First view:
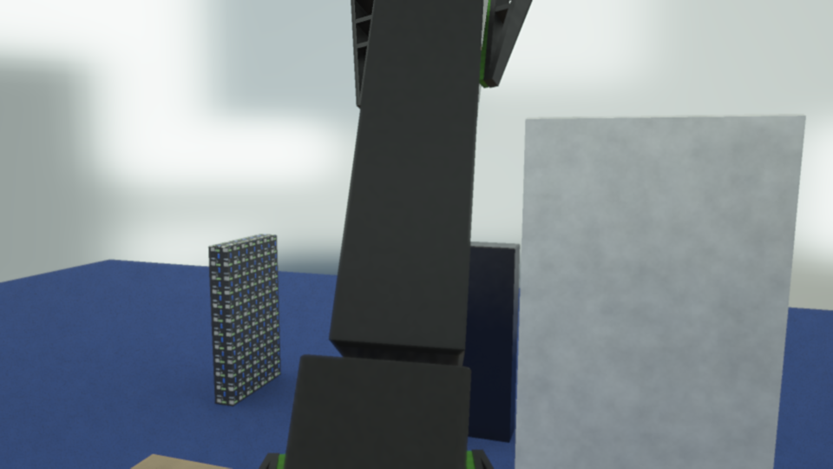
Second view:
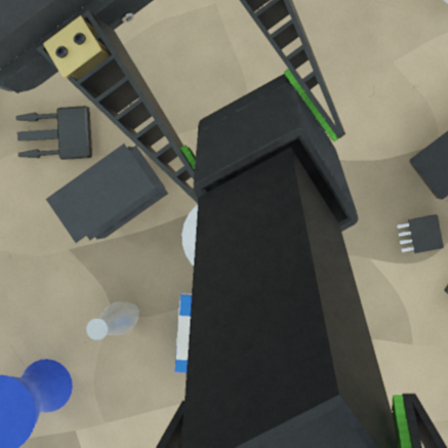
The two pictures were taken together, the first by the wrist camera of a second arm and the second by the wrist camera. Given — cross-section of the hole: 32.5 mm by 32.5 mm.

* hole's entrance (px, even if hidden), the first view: (390, 374)
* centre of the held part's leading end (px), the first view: (400, 362)
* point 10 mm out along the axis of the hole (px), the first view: (394, 335)
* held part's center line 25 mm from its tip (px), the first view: (408, 267)
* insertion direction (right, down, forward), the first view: [-0.08, 0.93, -0.36]
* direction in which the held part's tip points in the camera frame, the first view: [-0.08, 0.93, -0.36]
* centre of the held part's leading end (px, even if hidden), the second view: (270, 210)
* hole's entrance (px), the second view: (278, 205)
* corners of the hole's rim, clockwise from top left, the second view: (204, 190), (298, 138), (348, 219), (259, 266)
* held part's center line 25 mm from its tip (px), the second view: (275, 254)
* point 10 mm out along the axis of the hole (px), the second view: (280, 221)
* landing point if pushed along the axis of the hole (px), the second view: (270, 205)
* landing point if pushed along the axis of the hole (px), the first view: (399, 374)
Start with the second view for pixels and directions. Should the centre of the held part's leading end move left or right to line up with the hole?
right
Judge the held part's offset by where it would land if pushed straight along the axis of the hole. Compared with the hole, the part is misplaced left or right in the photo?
Left
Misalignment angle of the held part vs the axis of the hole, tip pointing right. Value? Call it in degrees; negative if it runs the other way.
0
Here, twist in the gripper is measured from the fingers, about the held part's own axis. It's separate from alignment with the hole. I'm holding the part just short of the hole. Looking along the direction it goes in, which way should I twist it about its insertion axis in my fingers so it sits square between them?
Clockwise
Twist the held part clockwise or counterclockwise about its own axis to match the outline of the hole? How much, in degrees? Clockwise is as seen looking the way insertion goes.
0°
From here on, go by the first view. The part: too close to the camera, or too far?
Too close
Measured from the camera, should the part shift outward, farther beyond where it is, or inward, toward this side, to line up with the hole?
Outward
